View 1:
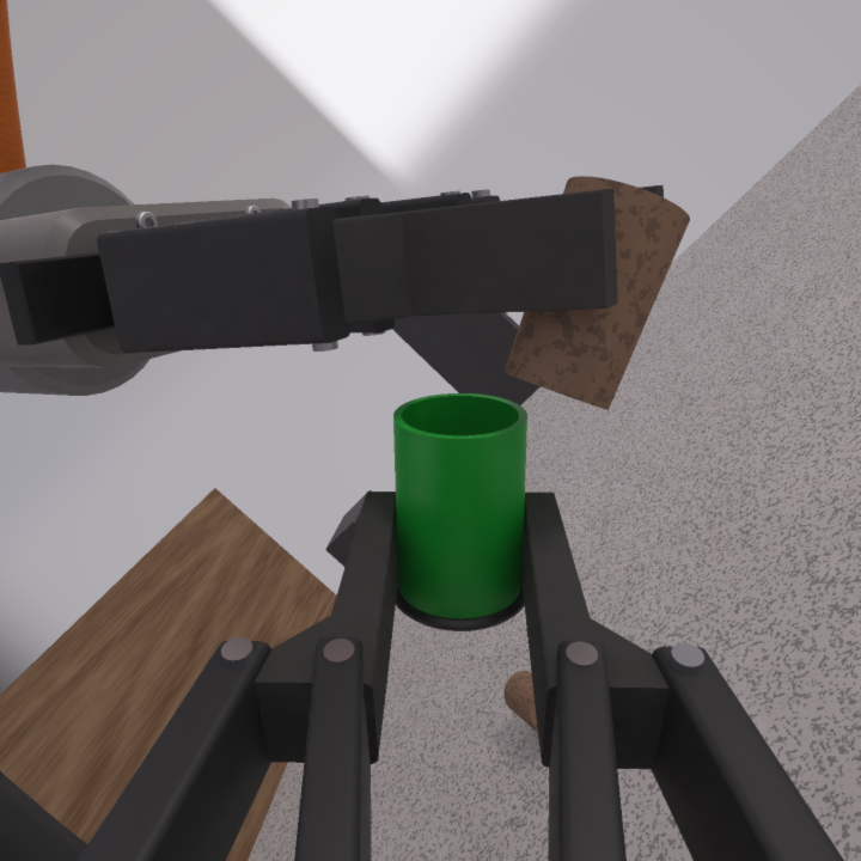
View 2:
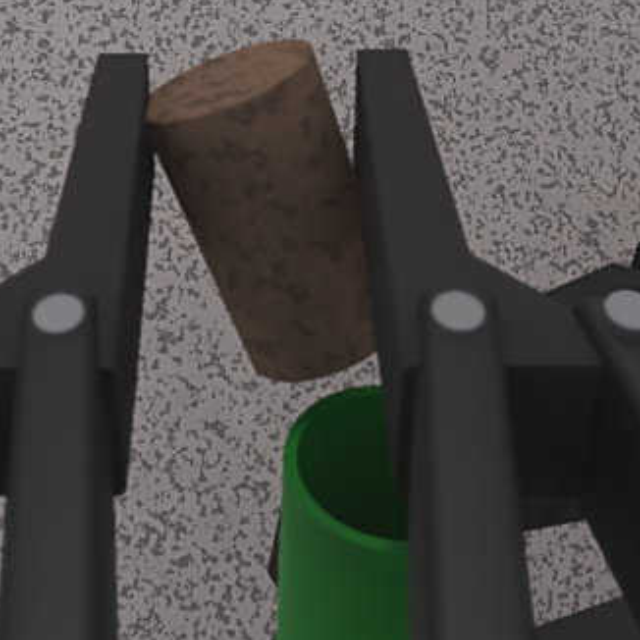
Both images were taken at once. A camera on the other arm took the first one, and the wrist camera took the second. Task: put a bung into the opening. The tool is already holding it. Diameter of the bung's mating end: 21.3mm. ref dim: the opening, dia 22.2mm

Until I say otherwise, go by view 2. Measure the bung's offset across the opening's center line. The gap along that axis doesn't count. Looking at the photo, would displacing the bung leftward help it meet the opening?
No

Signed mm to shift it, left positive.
-9 mm

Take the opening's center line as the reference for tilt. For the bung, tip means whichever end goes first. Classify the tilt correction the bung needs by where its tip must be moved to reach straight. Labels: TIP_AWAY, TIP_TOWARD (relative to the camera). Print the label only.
TIP_AWAY

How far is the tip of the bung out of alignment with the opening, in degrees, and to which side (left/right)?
23 degrees, right

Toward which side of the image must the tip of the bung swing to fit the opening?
Left

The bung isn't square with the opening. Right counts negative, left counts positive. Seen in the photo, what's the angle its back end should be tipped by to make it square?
-23°

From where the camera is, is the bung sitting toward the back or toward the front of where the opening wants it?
back

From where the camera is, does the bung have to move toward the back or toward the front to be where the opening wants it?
front

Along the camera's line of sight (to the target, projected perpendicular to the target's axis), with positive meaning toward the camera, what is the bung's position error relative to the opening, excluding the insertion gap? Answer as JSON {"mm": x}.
{"mm": -15}
